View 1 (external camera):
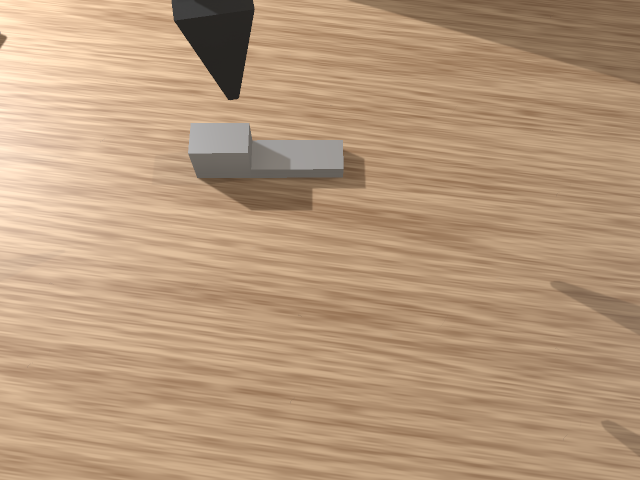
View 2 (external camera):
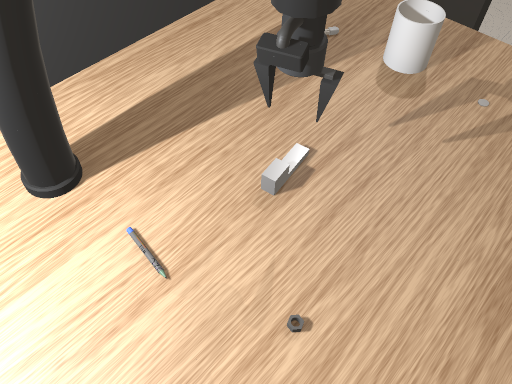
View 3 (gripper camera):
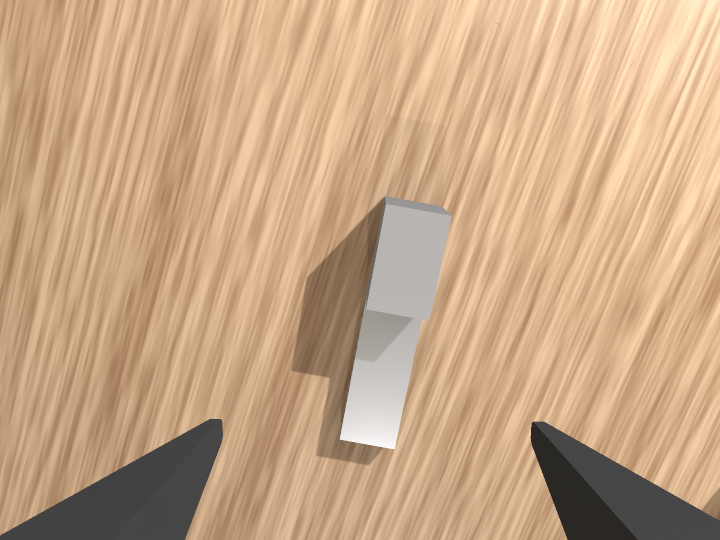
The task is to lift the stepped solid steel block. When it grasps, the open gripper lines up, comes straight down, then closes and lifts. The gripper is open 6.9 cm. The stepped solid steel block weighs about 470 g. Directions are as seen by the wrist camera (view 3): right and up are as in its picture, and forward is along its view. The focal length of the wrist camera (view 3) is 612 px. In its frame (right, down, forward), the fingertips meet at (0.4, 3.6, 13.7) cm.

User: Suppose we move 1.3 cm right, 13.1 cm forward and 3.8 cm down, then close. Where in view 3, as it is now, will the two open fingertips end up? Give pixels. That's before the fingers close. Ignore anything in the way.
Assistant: (318, 437) and (475, 439)

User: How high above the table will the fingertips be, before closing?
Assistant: 1.9 cm

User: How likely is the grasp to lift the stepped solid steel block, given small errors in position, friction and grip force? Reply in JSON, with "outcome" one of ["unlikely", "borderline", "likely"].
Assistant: {"outcome": "unlikely"}

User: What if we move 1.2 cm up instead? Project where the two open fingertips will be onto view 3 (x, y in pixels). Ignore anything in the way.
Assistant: (223, 375) and (531, 377)

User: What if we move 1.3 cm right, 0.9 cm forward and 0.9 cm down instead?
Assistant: (283, 456) and (573, 459)

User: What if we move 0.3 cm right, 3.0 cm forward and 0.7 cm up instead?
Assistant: (259, 375) and (511, 377)

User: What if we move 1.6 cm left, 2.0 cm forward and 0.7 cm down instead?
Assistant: (177, 435) and (446, 438)

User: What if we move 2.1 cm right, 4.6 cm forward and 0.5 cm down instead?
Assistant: (325, 406) and (556, 408)

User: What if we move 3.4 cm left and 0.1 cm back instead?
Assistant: (69, 429) and (379, 432)

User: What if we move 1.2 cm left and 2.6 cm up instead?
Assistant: (167, 311) and (475, 313)
